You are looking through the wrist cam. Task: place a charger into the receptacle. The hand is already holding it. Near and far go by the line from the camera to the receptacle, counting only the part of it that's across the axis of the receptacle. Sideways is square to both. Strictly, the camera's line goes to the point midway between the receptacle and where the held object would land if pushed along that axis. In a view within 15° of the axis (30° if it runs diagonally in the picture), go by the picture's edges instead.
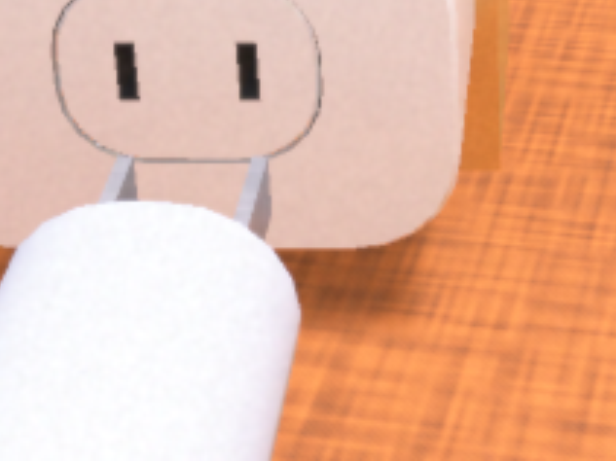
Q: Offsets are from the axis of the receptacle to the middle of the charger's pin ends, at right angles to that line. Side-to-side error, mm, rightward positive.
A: 4.5 mm

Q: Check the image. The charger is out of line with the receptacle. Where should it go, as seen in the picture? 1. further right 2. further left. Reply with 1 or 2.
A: 2
